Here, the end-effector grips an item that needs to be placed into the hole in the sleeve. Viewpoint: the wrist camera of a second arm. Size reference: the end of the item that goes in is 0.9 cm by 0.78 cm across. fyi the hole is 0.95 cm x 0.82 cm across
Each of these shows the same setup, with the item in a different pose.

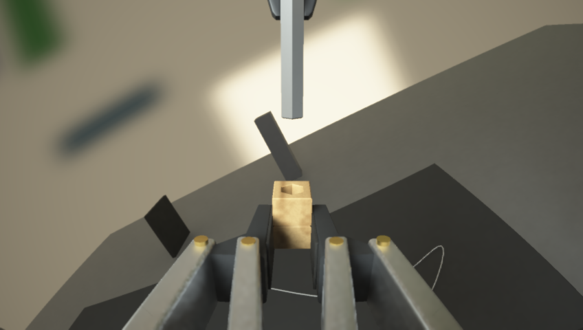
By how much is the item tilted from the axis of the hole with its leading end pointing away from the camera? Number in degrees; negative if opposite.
0

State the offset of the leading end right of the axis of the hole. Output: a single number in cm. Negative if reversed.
0.0

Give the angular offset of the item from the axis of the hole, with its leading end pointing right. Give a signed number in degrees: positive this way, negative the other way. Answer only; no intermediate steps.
0

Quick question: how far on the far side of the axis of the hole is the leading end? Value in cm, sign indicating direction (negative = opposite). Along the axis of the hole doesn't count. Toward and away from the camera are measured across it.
0.0

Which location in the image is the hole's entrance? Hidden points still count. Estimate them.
(292, 189)

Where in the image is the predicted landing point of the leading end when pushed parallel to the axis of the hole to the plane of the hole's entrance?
(292, 189)

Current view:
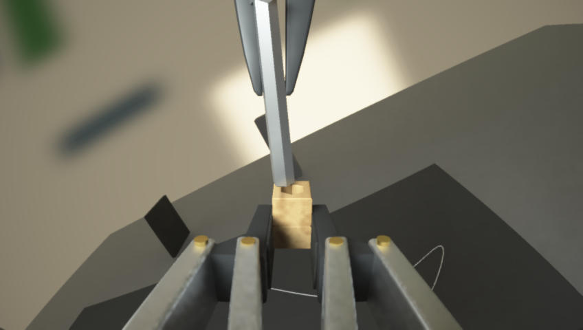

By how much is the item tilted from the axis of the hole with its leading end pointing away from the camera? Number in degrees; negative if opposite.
0

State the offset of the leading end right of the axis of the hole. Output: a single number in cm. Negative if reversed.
-0.3

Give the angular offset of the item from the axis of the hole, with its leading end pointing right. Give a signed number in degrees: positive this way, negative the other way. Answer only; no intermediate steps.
5

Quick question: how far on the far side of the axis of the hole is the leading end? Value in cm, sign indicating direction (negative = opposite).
0.4

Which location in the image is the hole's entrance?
(292, 189)

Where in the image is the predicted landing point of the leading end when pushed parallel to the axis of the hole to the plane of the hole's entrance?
(284, 184)

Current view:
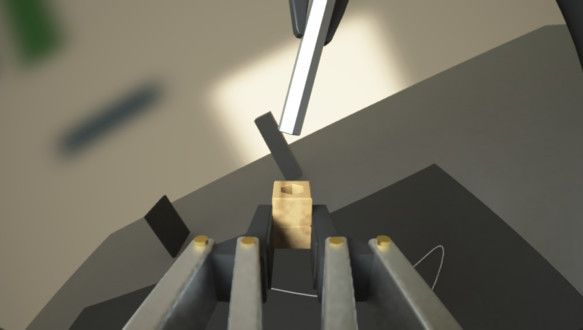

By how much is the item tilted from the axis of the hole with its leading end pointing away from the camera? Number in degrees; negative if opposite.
-9

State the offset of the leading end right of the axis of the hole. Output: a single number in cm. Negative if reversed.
-0.1

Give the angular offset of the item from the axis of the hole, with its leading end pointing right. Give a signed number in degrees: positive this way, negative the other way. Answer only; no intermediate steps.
-14

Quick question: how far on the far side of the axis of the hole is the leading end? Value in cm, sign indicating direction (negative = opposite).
0.0

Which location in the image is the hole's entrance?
(292, 189)

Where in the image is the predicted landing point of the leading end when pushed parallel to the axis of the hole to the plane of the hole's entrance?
(288, 188)

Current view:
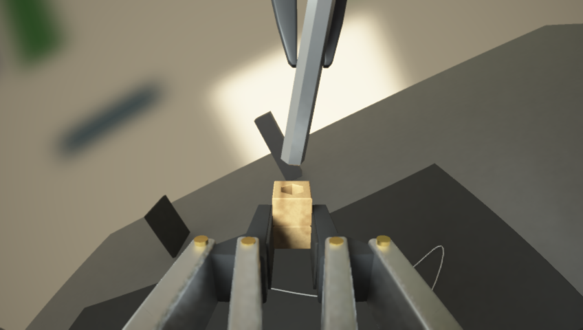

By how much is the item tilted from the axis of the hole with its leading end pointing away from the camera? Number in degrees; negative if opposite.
6

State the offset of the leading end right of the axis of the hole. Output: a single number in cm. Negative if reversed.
0.0

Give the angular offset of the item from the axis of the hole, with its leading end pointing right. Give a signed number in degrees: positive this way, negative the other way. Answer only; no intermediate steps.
-9

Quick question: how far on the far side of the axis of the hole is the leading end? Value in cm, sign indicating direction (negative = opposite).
-0.1

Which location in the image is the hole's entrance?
(292, 189)

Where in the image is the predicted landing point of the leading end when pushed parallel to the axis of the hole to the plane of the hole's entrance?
(292, 190)

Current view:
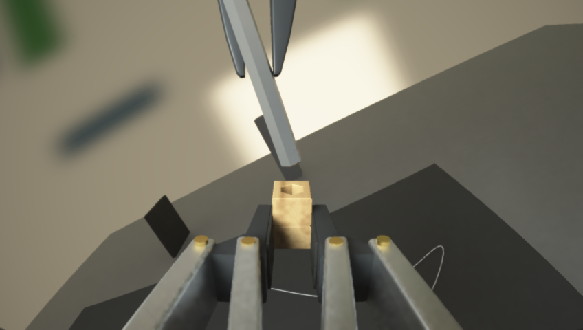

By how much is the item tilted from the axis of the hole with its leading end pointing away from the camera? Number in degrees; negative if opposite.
1

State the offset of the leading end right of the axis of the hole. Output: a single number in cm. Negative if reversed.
0.0

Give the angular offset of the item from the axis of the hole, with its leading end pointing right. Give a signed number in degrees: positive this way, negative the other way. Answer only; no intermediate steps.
18

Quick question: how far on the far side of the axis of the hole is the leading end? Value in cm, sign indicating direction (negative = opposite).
0.4

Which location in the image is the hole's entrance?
(292, 189)

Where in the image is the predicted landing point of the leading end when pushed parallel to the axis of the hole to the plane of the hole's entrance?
(291, 184)

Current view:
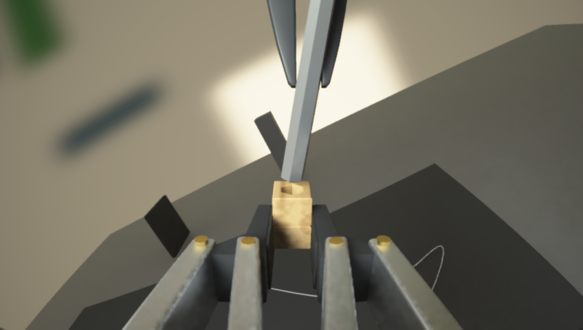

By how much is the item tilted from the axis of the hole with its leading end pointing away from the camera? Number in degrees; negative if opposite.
0

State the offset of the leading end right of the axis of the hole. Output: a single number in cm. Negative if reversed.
0.0

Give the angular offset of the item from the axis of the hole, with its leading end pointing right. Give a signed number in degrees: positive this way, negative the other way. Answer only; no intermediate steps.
-9

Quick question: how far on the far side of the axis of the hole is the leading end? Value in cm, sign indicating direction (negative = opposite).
0.0

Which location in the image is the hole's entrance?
(292, 189)

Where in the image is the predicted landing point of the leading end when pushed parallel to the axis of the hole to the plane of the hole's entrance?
(291, 189)

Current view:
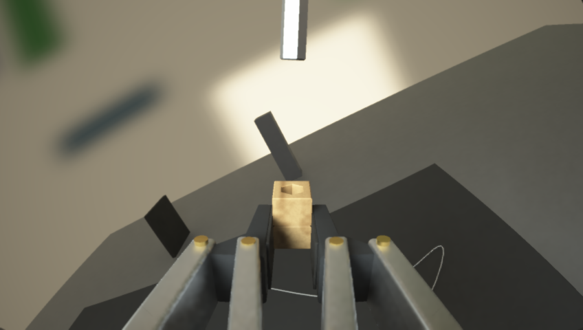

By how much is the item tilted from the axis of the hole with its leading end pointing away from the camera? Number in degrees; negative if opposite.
-4

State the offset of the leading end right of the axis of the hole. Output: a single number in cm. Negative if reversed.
0.0

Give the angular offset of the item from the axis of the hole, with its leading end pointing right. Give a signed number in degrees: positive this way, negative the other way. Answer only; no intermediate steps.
-2

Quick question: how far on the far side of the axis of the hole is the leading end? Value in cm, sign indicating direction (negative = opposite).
-0.4

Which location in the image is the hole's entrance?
(292, 189)

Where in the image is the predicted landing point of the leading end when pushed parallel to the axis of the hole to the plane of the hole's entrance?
(292, 193)
